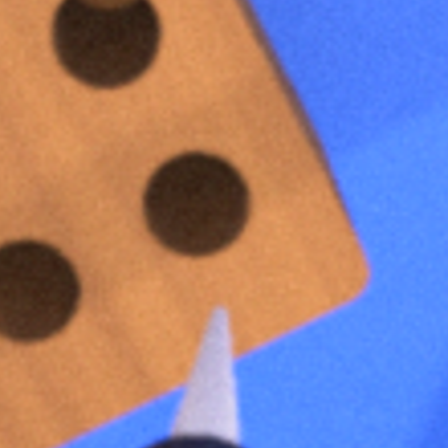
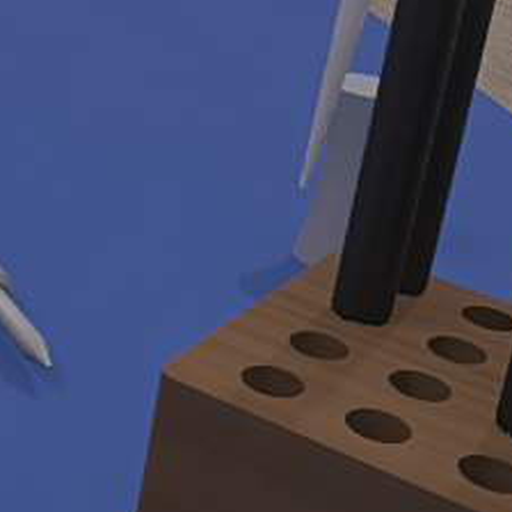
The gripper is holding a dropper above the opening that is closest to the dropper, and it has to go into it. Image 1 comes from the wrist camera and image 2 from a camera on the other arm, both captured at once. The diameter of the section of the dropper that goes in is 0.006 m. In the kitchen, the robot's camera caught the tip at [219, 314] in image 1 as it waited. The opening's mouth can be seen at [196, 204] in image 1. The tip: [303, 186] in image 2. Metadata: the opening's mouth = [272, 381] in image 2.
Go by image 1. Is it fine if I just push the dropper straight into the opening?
Not yet. Swing the dropper's tail end 4° right, pivoting on its tip. Then push it straight in.
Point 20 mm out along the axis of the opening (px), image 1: [203, 260]
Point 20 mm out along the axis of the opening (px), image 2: [296, 265]
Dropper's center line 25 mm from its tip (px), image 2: [348, 28]
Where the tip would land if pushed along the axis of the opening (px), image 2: [264, 378]
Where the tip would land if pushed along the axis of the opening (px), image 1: [205, 216]
